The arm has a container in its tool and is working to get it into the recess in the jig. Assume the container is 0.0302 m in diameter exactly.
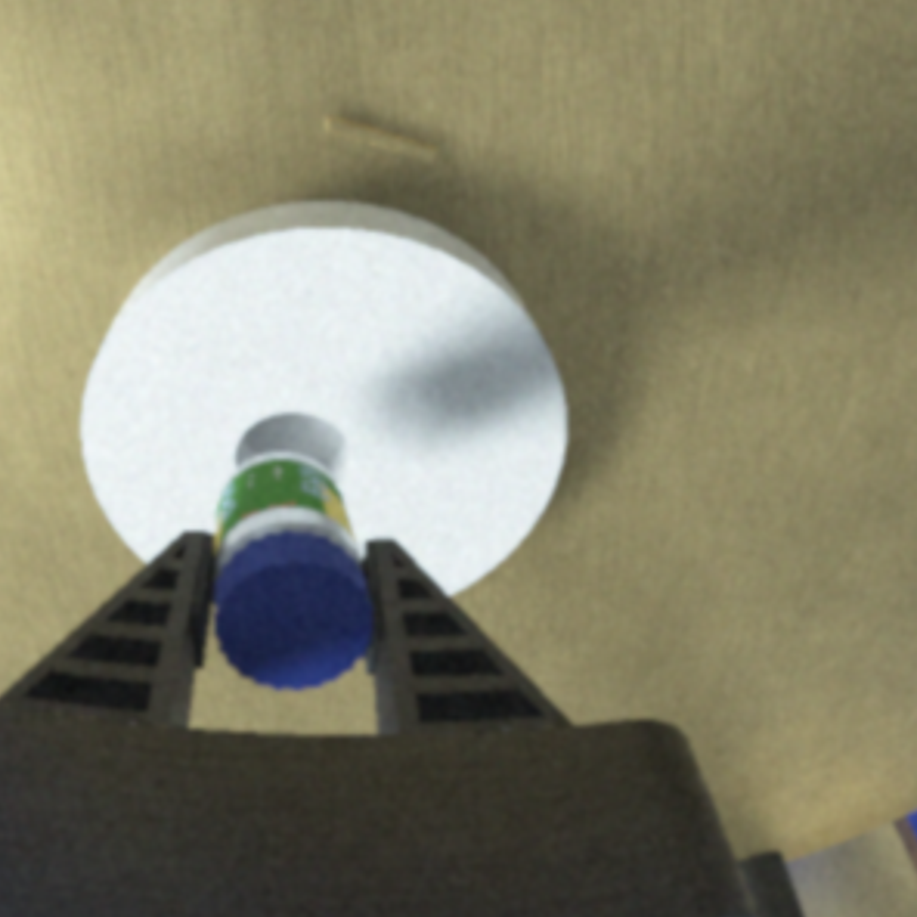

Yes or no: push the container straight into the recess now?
No. Tilt the container's rear end 4° left and 15° farther from the camera, pivoting on its leading end. Shift the container 0.0029 m right and 0.0044 m farther from the camera. Then guide it straight in.
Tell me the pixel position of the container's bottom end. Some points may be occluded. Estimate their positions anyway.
x=279, y=507
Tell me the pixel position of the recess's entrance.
x=293, y=461
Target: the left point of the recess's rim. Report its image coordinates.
x=234, y=458
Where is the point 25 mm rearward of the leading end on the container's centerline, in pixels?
x=285, y=558
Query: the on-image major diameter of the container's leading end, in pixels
110
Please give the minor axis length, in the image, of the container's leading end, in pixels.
97
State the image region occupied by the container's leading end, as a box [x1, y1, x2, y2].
[225, 457, 334, 555]
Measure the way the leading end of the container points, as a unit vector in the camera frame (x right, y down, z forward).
[-0.11, -0.18, 0.98]
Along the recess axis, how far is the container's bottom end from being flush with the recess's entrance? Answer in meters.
0.0246 m
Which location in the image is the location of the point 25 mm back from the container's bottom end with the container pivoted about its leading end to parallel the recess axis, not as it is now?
x=275, y=582
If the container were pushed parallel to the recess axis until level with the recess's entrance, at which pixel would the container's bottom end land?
x=283, y=447
